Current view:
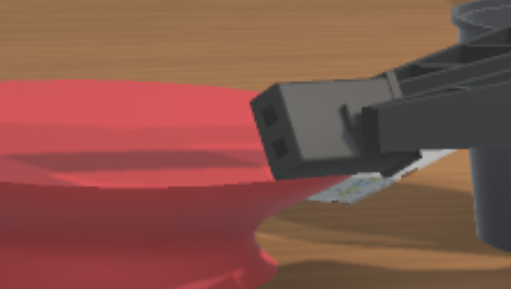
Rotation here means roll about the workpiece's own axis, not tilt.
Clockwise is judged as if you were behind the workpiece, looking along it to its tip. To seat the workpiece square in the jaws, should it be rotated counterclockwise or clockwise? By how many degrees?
counterclockwise, 24.7°
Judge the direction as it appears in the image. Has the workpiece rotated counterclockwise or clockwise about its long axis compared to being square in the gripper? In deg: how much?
counterclockwise, 24.7°
